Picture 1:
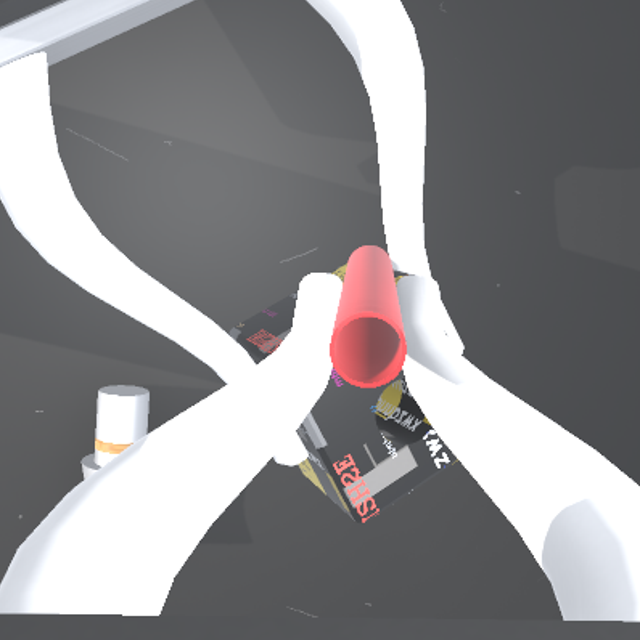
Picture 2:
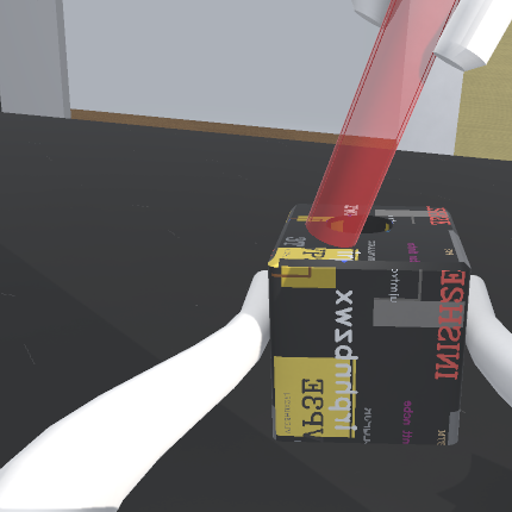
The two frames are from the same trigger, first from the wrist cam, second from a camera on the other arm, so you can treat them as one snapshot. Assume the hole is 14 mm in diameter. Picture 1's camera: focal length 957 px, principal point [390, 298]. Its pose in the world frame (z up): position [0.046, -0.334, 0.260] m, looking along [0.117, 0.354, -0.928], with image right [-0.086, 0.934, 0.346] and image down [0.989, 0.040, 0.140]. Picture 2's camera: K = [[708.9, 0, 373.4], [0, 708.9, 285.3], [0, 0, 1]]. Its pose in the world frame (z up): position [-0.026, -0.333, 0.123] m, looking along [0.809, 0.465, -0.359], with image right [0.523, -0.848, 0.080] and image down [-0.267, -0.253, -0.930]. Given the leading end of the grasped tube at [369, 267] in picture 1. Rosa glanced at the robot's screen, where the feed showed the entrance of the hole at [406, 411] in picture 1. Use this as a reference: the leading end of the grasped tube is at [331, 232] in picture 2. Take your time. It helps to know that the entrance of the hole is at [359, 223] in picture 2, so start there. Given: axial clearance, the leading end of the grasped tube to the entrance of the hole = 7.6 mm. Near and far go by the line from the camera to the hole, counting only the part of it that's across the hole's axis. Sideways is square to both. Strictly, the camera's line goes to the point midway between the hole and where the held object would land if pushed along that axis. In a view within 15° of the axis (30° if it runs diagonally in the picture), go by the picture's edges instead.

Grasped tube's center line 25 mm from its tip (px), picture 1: [369, 285]
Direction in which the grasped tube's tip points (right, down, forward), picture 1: [-0.02, -0.15, 0.99]
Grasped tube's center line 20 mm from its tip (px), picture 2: [379, 114]
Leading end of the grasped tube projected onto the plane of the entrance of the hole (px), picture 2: [331, 278]
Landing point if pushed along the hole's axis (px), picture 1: [355, 263]
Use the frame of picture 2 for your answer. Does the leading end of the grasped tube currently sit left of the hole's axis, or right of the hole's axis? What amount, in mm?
4.9 mm left
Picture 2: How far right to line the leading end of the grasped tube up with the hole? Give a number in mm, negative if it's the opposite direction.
4.9
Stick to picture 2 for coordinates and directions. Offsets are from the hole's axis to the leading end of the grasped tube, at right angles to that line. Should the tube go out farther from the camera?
Yes
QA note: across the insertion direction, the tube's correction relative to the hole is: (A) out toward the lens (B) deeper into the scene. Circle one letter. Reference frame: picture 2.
B
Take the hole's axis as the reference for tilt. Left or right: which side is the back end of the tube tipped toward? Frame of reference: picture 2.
Right
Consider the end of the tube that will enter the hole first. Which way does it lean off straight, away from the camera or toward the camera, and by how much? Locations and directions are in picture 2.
Away from the camera, 10°
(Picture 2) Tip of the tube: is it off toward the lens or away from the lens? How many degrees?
Away from the lens, 10°
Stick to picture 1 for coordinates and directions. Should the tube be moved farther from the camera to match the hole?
Yes
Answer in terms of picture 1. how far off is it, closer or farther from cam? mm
closer, 22.9 mm
